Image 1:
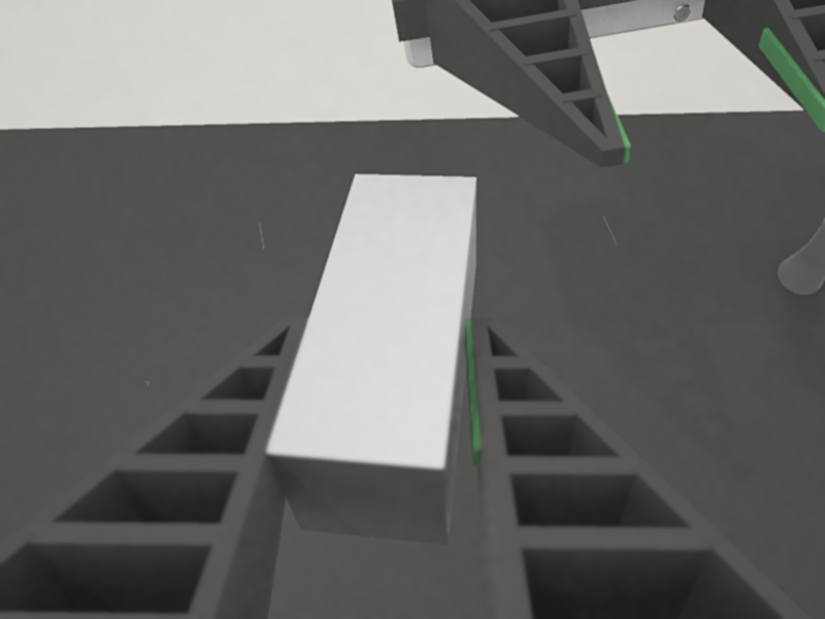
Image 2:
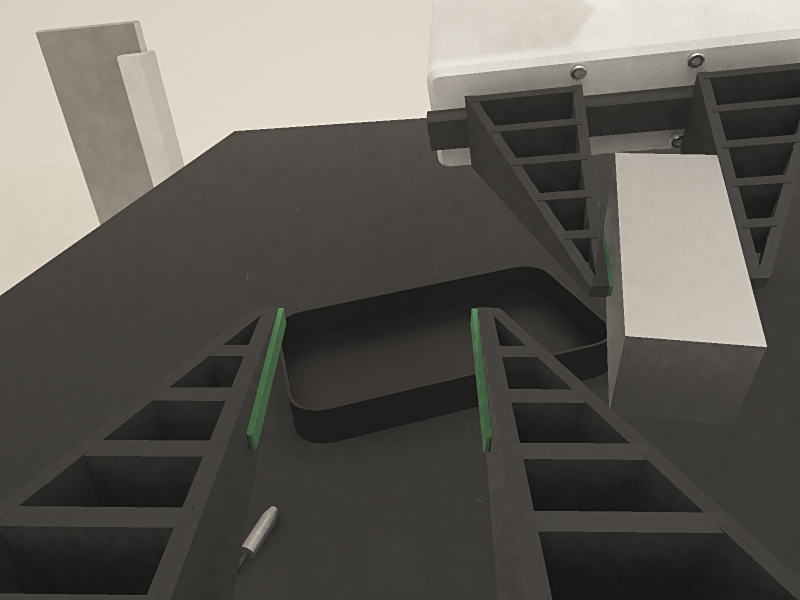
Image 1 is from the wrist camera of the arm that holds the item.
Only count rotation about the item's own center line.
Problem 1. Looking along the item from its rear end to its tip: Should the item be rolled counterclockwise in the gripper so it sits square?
No
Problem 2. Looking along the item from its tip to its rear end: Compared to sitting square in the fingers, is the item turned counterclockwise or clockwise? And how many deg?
3° clockwise
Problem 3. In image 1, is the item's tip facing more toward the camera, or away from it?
Away
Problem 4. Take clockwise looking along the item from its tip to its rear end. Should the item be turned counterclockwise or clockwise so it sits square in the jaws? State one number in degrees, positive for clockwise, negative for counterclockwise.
-3
